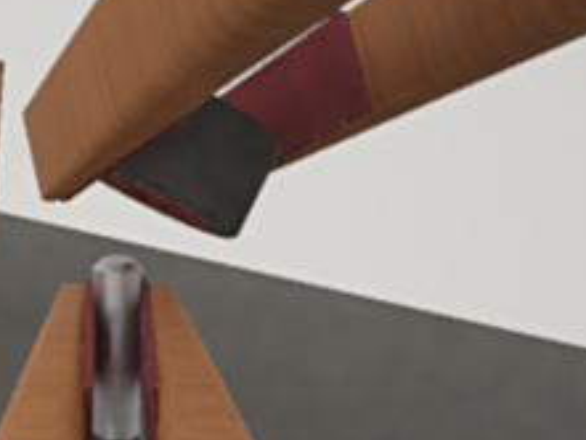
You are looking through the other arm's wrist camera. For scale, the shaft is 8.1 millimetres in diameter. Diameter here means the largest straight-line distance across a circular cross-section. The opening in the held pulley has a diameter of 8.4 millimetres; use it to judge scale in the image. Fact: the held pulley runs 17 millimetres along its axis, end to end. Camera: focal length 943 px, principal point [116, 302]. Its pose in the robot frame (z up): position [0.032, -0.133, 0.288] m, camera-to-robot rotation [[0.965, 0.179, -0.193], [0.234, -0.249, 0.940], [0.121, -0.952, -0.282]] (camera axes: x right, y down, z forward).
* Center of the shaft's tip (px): [117, 259]
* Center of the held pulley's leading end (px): [149, 199]
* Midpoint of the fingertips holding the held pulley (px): [141, 150]
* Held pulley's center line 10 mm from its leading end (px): [175, 146]
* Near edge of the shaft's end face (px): [117, 263]
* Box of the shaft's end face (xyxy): [102, 255, 133, 263]
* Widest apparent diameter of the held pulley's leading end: 194 px
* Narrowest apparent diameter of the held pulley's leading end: 21 px
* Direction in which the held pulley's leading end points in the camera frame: [-0.44, 0.90, 0.00]
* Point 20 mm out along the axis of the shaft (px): [118, 142]
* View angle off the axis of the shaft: 76°
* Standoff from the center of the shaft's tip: 10 mm
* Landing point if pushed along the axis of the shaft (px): [148, 255]
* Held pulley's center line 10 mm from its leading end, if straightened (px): [150, 140]
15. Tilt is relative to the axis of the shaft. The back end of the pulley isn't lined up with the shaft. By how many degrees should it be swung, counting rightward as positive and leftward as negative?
-26°
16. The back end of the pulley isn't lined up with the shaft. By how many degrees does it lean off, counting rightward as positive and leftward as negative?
+26°
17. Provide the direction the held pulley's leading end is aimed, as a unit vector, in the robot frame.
[-0.27, -0.32, -0.91]
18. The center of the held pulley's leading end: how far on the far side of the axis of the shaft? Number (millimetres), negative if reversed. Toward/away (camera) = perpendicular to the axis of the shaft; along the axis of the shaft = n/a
3
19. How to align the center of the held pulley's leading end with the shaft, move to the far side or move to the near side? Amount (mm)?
3 mm to the near side
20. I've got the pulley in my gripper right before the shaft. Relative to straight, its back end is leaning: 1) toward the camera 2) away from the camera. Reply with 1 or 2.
2
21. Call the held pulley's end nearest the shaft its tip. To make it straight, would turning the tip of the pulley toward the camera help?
No
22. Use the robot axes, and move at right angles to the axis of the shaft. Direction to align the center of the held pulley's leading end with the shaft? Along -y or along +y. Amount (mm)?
4 mm -y
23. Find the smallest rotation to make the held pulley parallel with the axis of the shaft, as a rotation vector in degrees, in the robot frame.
[21, -22, 2]
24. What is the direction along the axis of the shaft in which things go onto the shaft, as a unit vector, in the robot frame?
[0.11, 0.03, -0.99]
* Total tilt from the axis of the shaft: 30°
